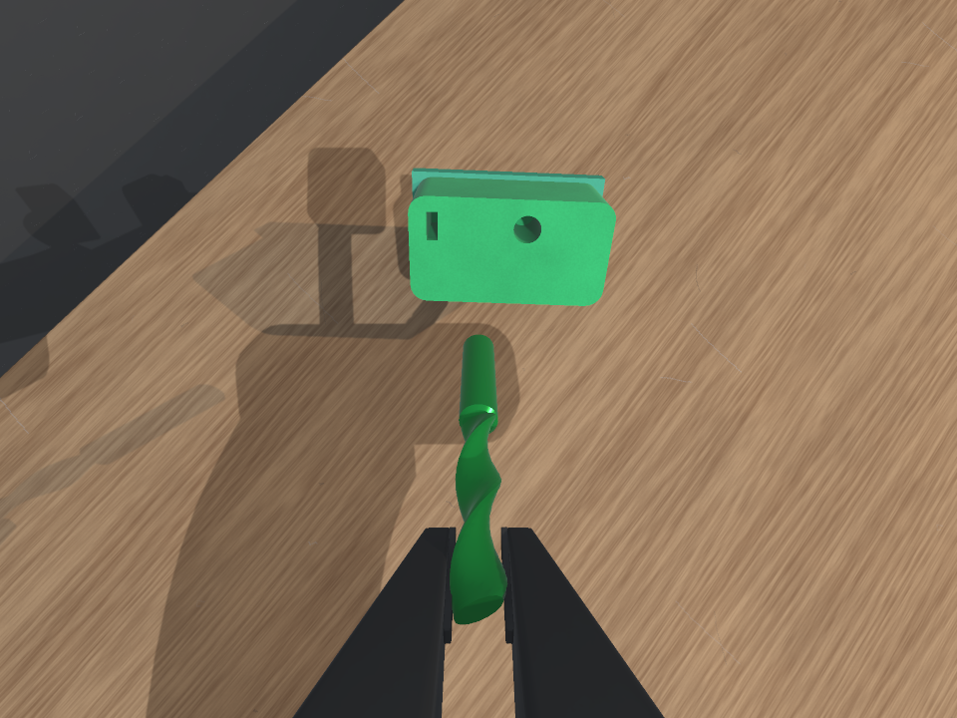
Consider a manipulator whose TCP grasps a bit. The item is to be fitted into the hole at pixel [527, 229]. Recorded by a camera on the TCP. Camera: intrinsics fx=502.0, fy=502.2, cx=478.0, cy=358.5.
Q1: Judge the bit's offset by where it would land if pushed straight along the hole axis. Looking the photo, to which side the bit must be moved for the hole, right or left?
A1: Right

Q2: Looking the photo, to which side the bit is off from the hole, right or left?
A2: Left

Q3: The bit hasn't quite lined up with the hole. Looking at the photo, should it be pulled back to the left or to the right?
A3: It should be pulled back to the right.

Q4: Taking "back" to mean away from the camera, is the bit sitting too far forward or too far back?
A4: too far back

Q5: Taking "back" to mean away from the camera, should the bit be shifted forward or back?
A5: forward

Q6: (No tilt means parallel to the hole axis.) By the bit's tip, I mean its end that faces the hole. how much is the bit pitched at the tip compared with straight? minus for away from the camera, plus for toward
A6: -3°

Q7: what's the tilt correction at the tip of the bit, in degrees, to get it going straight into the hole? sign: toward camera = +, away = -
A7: +3°
